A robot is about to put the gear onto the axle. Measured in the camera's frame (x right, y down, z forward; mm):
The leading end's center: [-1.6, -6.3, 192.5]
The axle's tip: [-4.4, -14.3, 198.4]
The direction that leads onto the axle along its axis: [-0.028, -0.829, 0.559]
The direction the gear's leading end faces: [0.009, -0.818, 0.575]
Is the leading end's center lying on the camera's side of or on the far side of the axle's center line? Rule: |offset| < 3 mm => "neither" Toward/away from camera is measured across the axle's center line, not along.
neither
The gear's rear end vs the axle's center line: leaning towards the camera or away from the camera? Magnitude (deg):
towards, 1°
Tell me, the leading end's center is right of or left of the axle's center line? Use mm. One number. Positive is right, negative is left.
+2.6
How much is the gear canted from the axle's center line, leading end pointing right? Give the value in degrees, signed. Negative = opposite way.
+2
